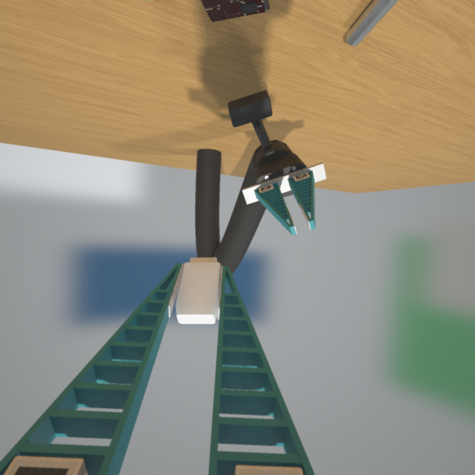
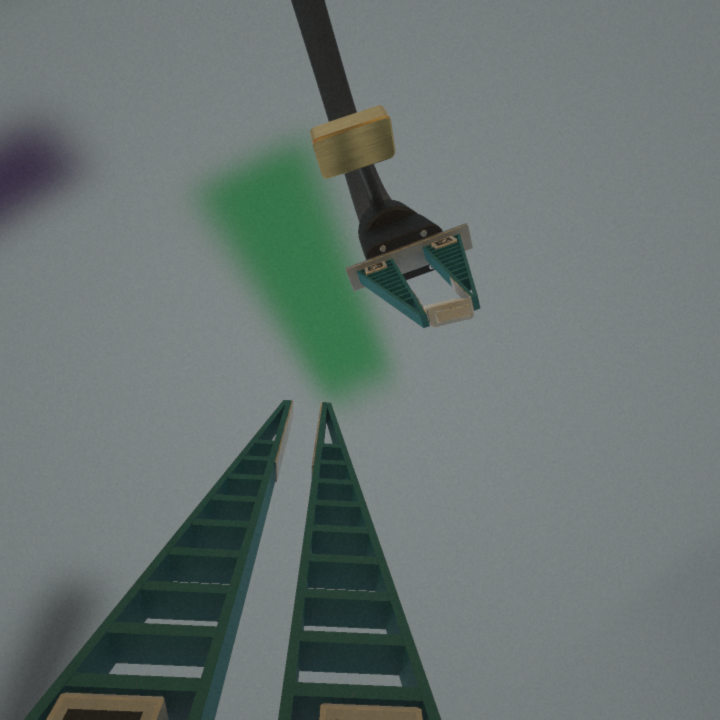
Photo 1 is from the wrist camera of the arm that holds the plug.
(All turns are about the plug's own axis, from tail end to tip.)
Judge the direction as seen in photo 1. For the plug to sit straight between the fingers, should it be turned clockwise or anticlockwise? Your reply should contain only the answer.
Clockwise
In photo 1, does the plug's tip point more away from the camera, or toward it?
Away
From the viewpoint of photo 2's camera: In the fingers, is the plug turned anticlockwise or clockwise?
Clockwise
